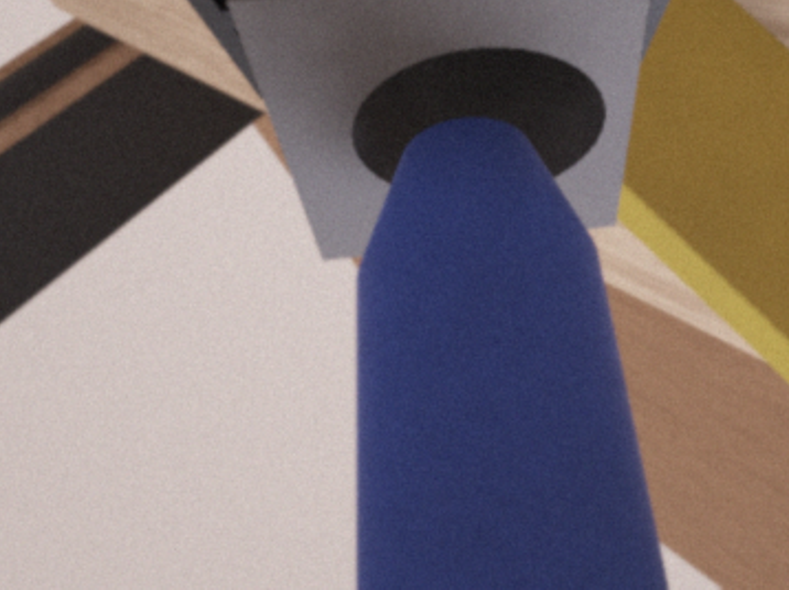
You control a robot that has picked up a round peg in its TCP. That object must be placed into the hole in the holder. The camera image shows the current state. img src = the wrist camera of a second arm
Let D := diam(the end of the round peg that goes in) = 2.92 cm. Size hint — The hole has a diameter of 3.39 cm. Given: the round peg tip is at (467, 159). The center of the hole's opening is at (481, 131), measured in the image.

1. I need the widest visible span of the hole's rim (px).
255 px
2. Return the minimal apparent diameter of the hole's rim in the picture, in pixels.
149 px
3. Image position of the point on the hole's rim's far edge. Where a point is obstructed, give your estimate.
(487, 197)
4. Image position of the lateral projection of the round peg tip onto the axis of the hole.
(483, 145)
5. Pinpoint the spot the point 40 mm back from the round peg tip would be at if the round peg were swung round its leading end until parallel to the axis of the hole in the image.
(499, 472)
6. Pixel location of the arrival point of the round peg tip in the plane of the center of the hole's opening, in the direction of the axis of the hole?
(465, 144)
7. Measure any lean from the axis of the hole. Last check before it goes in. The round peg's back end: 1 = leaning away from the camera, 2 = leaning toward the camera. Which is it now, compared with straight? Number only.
2
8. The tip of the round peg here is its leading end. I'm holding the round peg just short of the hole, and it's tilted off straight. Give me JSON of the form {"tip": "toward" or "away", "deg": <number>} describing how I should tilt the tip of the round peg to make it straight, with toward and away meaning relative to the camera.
{"tip": "toward", "deg": 3}
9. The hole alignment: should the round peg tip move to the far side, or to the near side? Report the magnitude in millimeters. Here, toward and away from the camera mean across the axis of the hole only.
Near side, 2.7 mm
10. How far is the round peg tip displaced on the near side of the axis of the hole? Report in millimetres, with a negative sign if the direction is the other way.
-2.7
